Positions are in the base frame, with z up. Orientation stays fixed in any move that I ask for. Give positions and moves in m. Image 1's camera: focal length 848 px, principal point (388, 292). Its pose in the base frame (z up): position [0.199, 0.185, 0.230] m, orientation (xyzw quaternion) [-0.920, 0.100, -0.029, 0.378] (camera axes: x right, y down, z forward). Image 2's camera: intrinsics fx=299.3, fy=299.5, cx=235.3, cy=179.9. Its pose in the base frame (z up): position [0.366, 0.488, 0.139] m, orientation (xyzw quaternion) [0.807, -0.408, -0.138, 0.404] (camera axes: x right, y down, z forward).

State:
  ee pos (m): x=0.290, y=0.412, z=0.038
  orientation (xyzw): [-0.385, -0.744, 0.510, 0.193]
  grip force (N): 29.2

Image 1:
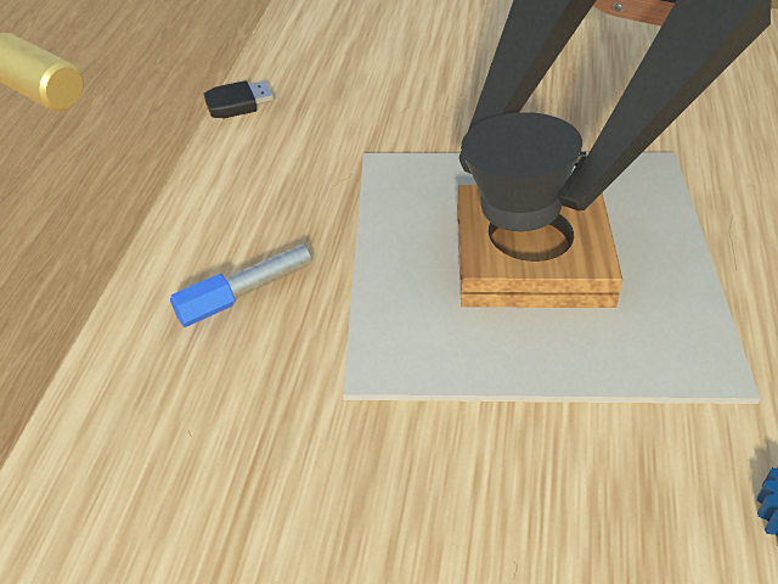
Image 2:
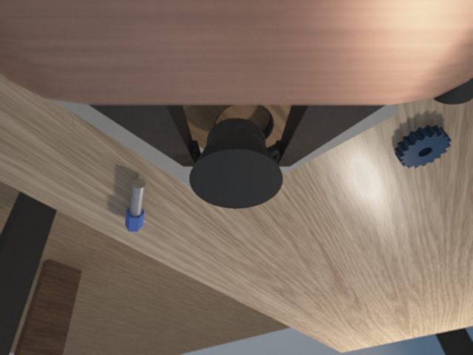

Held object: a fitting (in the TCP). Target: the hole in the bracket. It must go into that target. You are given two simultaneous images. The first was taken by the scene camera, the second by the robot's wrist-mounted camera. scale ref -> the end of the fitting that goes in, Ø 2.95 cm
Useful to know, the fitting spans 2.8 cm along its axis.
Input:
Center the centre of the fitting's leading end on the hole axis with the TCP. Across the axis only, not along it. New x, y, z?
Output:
x=0.293, y=0.408, z=0.038
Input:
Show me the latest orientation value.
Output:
[-0.385, -0.744, 0.510, 0.193]
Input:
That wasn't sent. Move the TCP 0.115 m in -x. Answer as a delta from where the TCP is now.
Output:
x=-0.115, y=0.000, z=0.000
